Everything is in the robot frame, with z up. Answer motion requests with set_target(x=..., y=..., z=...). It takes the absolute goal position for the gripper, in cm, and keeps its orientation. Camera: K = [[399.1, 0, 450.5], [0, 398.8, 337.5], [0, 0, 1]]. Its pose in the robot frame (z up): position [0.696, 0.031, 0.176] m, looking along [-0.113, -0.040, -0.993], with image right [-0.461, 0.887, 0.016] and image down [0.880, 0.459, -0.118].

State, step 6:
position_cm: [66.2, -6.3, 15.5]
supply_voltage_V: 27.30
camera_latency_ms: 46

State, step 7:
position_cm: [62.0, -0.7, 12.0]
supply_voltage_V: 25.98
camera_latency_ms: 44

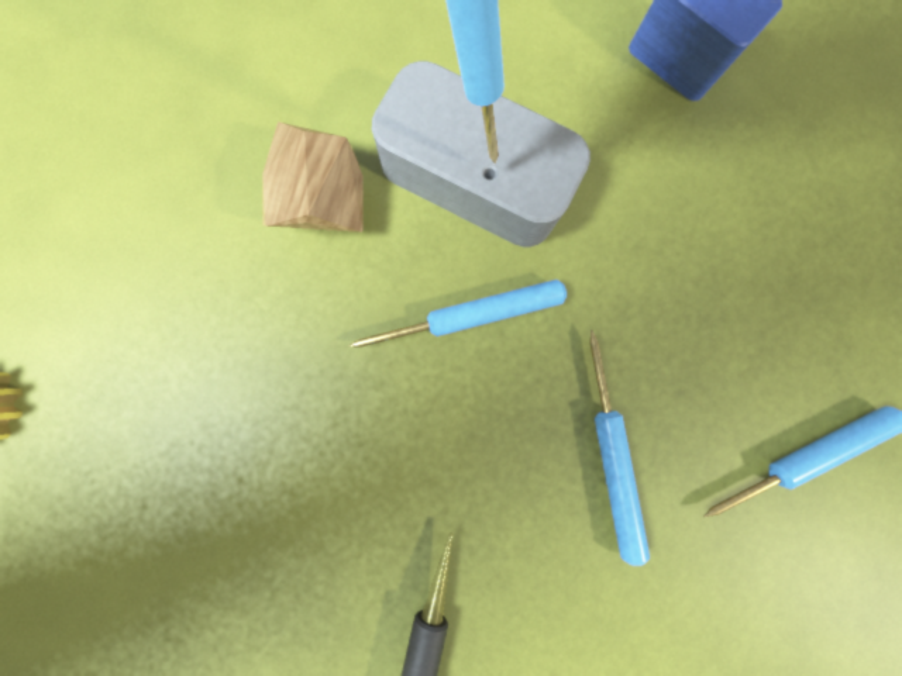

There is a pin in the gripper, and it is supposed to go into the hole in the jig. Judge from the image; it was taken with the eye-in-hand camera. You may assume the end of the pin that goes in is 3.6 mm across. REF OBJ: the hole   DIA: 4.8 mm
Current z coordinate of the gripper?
12.0 cm
